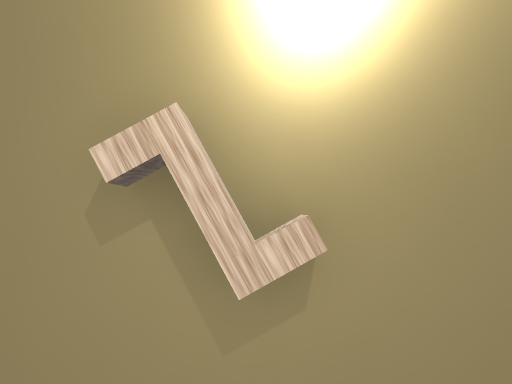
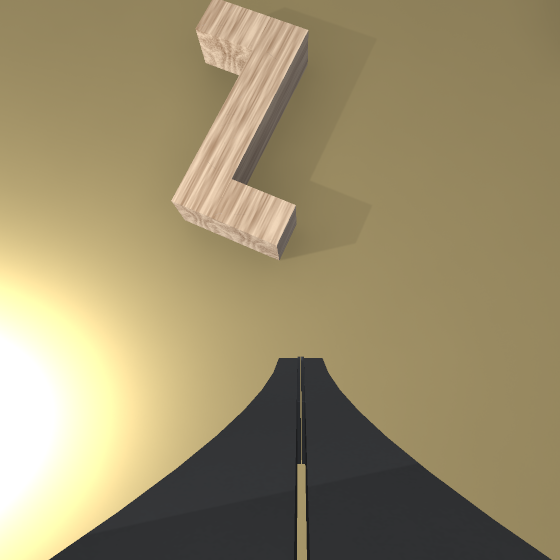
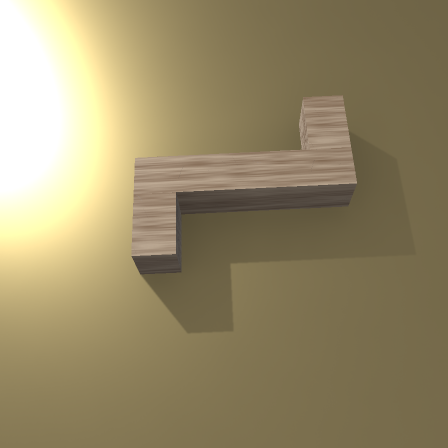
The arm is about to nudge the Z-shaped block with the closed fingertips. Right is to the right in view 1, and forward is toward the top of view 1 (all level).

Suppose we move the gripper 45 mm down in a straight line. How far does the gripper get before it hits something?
All the way
